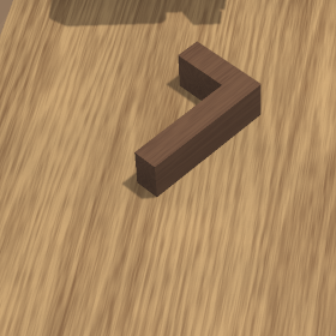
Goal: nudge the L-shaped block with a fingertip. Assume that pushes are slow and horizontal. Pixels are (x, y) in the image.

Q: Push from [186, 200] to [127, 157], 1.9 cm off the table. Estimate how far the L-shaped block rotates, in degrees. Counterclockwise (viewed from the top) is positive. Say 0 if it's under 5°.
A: -27
